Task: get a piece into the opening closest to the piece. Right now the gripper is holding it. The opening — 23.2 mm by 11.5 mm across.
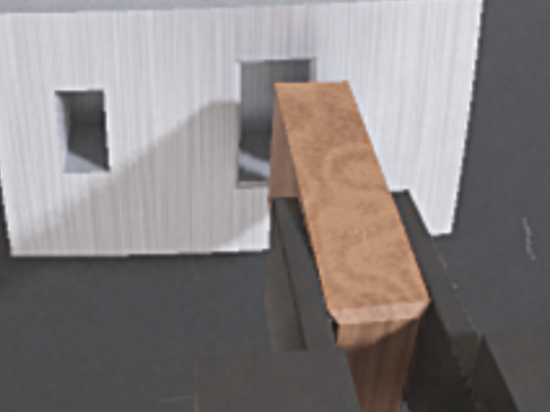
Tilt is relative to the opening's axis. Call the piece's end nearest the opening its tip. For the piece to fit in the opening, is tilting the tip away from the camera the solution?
Yes
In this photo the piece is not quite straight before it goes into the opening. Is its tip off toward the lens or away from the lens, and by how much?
Toward the lens, 2.7°
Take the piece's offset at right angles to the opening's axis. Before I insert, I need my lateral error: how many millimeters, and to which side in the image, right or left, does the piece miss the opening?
4 mm, right
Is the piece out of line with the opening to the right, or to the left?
right
